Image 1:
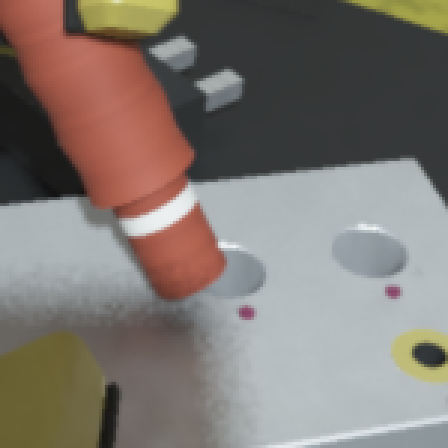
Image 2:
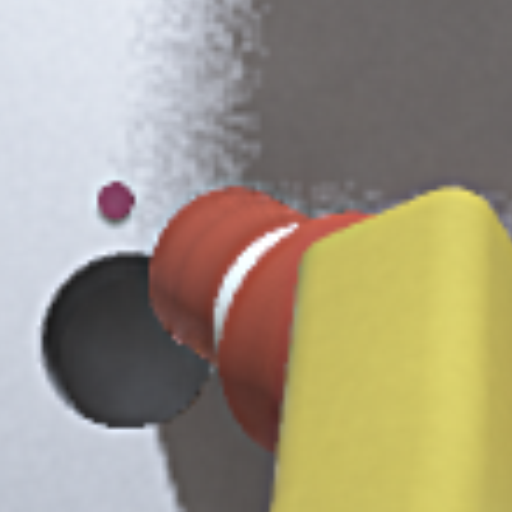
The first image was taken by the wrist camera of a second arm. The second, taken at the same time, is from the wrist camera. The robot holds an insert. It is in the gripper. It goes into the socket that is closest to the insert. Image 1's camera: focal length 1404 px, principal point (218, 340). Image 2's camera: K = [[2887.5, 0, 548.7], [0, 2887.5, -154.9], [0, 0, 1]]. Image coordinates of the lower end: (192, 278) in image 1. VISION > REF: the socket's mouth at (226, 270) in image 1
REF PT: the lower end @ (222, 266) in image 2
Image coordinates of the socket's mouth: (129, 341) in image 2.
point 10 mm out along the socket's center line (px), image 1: (235, 204)
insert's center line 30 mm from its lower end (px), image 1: (75, 45)
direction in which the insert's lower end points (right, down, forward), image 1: [0.41, 0.81, 0.43]
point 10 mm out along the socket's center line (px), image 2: (119, 327)
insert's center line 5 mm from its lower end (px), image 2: (262, 291)
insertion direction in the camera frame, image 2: [-0.09, 0.23, 0.97]
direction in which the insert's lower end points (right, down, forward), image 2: [-0.52, -0.14, 0.85]
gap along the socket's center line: 2.5 mm
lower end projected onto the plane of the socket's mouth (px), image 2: (223, 270)
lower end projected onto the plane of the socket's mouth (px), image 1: (190, 294)

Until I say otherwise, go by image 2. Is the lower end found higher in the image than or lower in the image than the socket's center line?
higher

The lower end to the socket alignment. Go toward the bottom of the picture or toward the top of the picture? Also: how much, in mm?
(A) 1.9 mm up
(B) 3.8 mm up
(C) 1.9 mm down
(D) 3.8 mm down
D

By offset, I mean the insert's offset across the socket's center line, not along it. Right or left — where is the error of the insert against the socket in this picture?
Right

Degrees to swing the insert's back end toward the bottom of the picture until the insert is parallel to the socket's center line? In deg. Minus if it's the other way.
-19.6

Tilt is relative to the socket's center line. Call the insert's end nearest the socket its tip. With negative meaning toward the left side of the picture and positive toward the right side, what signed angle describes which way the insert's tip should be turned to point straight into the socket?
+26.1°

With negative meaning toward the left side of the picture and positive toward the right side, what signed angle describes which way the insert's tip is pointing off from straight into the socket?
-26.1°

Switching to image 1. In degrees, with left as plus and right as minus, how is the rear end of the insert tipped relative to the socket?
+30.7°

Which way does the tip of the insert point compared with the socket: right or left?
Right

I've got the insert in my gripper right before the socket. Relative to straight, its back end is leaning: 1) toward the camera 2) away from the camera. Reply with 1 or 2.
2
